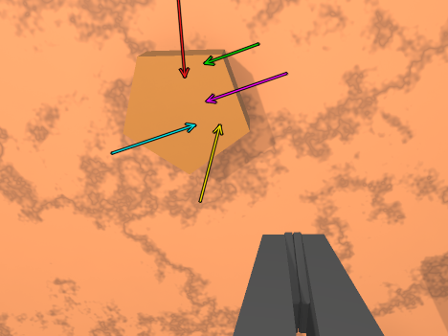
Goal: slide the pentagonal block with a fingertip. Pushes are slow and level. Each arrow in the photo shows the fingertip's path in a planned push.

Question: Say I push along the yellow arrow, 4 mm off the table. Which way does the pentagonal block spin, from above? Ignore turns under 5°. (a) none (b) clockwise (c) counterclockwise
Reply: c
